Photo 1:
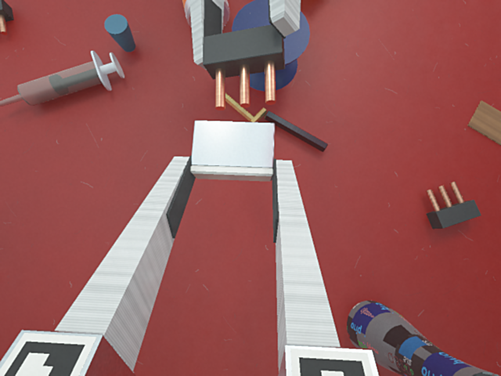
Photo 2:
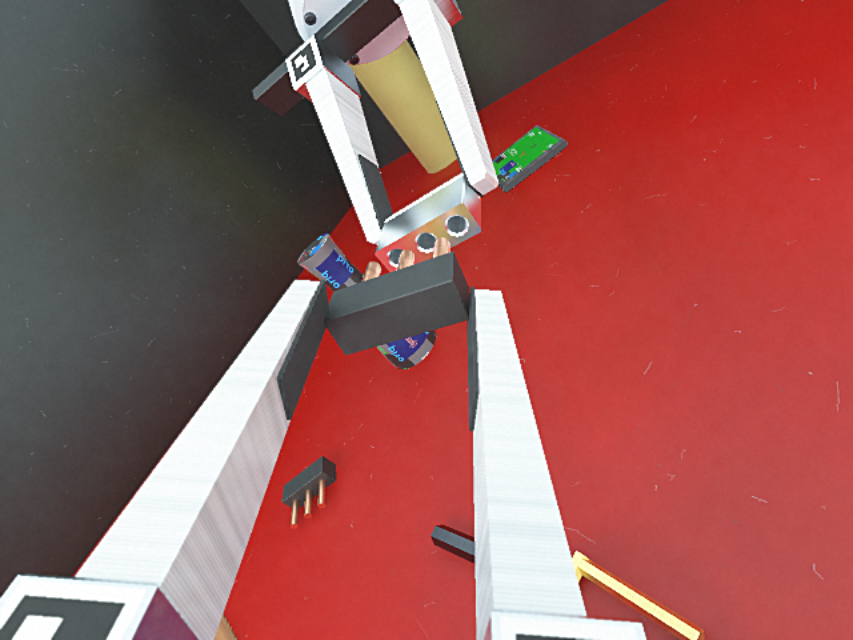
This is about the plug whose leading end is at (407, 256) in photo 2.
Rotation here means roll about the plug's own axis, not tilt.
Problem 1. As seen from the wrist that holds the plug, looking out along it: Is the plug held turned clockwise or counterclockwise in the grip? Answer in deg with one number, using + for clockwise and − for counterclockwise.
-24
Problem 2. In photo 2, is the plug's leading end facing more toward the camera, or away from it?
Away
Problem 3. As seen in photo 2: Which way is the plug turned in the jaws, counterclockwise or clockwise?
Counterclockwise
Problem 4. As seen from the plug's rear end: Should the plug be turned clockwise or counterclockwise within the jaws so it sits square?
Clockwise
